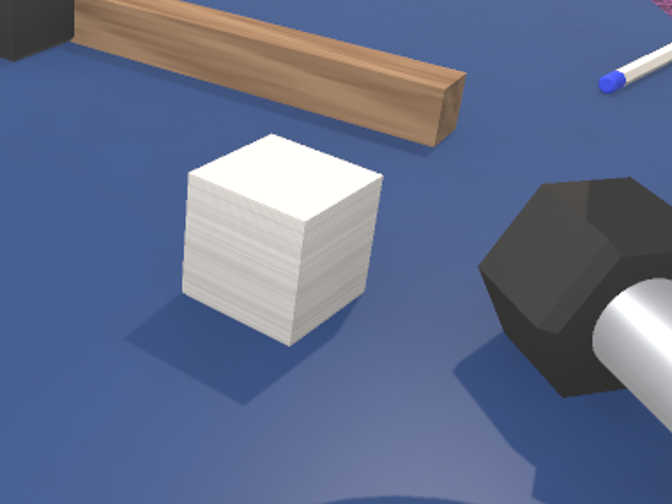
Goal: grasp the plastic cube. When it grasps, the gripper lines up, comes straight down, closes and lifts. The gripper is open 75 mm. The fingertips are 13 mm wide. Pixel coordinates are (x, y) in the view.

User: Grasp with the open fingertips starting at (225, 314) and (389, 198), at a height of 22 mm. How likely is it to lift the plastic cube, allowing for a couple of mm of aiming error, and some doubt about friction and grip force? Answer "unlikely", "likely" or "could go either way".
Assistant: likely
